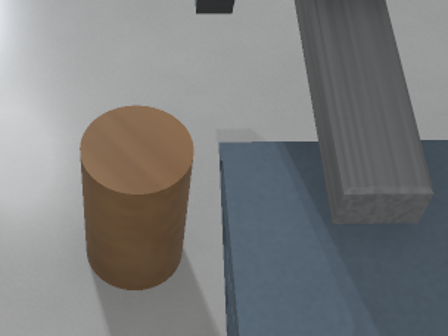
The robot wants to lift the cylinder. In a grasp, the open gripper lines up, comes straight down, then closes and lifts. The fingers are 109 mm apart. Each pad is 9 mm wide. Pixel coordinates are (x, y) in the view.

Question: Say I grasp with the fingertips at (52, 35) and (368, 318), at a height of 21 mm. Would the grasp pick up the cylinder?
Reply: No
